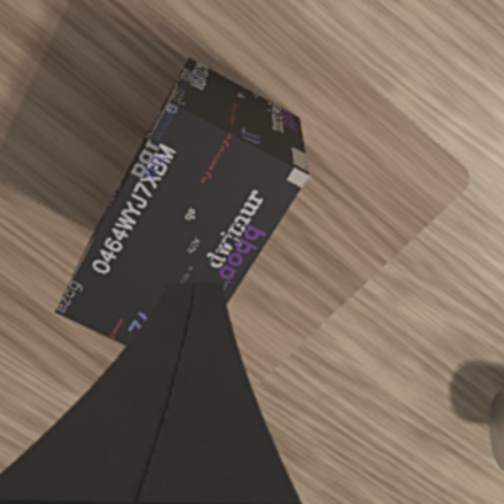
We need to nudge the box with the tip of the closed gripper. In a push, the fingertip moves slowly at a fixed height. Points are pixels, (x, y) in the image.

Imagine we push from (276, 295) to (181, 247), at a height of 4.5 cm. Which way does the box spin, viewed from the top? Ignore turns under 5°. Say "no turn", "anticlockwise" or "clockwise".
clockwise
